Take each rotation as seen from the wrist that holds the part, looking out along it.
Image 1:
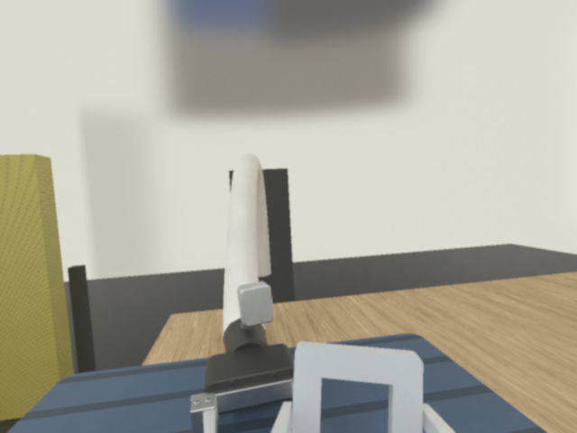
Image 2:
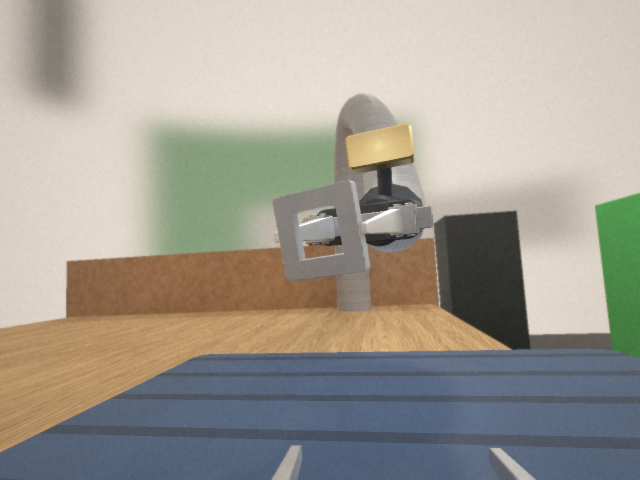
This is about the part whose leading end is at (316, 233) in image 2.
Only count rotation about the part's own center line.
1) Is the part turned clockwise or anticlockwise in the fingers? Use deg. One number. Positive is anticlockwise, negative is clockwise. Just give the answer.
-4

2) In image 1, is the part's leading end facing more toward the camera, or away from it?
Away

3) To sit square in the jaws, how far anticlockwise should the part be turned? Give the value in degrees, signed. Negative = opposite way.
4
